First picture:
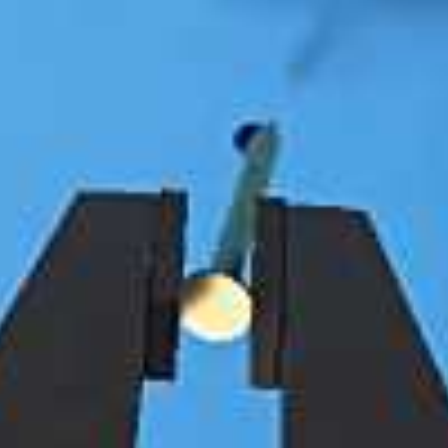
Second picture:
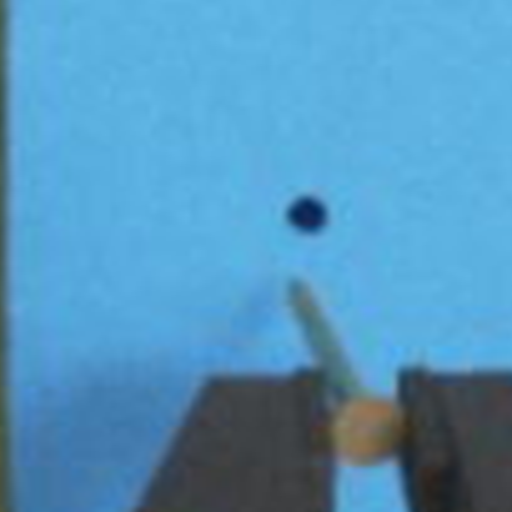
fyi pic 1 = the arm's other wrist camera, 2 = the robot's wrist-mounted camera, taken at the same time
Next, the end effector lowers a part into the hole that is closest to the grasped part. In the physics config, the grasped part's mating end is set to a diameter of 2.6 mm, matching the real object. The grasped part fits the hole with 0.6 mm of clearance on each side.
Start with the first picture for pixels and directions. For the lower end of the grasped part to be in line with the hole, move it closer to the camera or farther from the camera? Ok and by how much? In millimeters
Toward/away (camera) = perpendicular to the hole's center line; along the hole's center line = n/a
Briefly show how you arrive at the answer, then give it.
The first picture: tip at (273, 121), hole at (254, 140)
The second picture: tip at (291, 277), hole at (307, 216)
Let g be the gap along the axis, d the offset away from the first picture's camera, and s the offset to the right in the first picture
s ≈ 1.7 mm
In the first picture it looks -1.8 mm out along the axis: 0.5 g + 0.87 d - 0.01 s = -1.8
In the second picture it looks 5.2 mm out along the axis: 0.32 g - 0.94 d - 0.09 s = 5.2
Solving: g = 4.0 mm, d = -4.3 mm
=> Farther, 4.3 mm

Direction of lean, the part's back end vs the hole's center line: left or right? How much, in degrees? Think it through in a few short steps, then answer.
Tip at (273, 121)
30 mm back along its center line: (215, 304)
If it were straight, that would be at (271, 315)
The difference has a component of 56.8 px left
At about 13.0 px/mm, that's 56.8 / 13.0 = 4.4 mm
Its back end leans asin(4.4 / 30) = 8° that way, so its tip points right
=> Left, 8°

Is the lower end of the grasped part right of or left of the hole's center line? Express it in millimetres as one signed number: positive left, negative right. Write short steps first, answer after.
Tip at (273, 121), hole at (254, 140)
Gap along the axis ≈ 3.9 mm
Pushed straight in, it lands at (273, 100)
Its miss has a component of 18.6 px right
Scale that way ≈ 10.77 px/mm
Offset = 18.6 / 10.77 = 1.7 mm
=> -1.7

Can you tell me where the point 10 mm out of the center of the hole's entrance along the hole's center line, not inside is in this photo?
(252, 198)

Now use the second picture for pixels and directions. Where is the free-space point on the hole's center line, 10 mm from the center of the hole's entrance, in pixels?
(312, 254)

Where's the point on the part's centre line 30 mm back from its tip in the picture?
(369, 431)

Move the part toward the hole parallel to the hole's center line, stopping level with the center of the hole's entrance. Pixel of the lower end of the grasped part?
(289, 262)
